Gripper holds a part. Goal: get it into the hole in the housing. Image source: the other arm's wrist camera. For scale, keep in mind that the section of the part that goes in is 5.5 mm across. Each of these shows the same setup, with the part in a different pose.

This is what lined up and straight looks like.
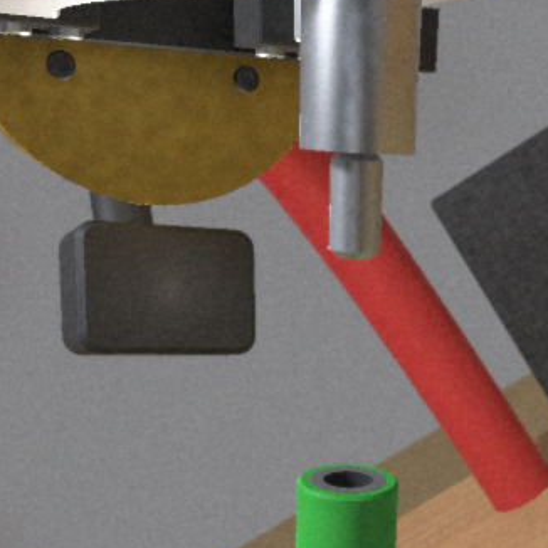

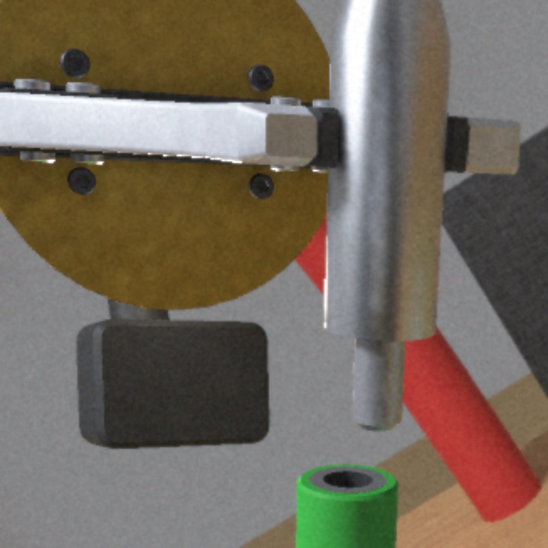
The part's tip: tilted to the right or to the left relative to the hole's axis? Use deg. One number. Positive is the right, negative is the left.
0
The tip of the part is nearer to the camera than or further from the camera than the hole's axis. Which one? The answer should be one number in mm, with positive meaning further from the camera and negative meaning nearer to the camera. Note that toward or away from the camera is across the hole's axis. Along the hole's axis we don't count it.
-2
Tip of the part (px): [377, 426]
